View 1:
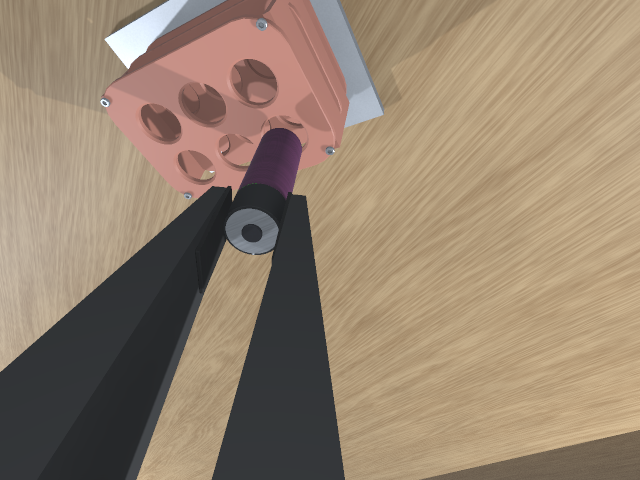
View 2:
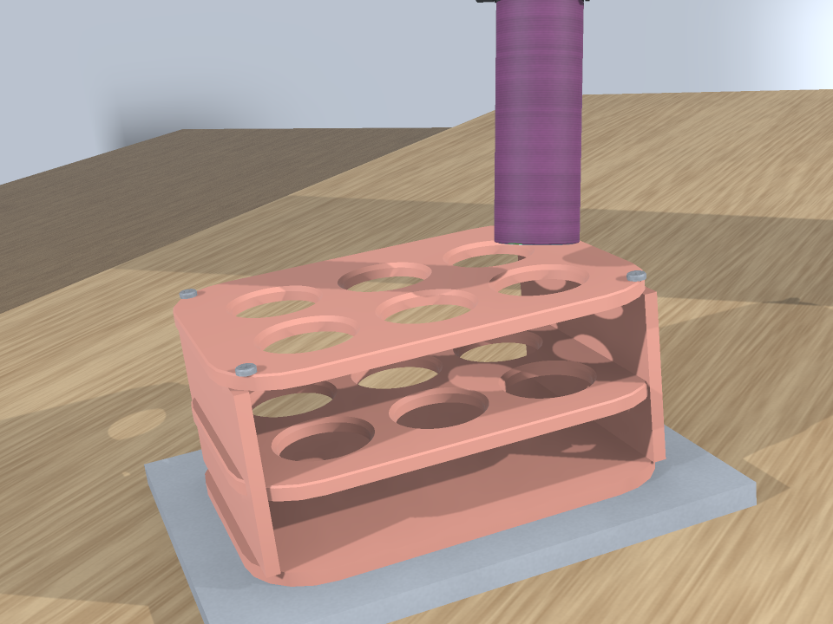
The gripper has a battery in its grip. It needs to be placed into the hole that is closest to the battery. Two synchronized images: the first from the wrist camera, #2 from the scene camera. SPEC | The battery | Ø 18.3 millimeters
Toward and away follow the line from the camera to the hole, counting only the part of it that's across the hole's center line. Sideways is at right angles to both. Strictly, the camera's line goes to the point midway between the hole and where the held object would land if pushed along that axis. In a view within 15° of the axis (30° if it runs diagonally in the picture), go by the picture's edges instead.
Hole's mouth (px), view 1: (284, 136)
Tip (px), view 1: (281, 147)
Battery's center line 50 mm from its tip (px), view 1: (260, 207)
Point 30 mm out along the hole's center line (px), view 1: (268, 179)
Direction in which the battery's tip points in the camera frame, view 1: [0.06, -0.58, 0.82]
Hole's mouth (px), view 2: (538, 279)
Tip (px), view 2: (536, 243)
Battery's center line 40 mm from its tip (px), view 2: (539, 53)
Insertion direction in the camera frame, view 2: [0.12, 0.94, 0.32]
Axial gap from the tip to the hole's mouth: 8.3 mm
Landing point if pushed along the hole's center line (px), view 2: (539, 279)
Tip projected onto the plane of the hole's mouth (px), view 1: (285, 137)
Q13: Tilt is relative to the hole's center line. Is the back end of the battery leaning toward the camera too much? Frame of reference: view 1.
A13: Yes
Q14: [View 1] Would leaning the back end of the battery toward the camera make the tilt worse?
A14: Yes
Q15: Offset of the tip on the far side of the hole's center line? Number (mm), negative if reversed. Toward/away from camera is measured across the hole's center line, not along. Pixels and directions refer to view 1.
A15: 0.2
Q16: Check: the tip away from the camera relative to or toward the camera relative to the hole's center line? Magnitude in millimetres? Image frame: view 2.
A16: Toward, 0.3 mm
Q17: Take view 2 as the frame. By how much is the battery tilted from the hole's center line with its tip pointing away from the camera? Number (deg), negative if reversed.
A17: -13
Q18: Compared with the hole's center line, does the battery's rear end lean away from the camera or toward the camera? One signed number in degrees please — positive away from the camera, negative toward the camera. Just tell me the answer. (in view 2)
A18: 13
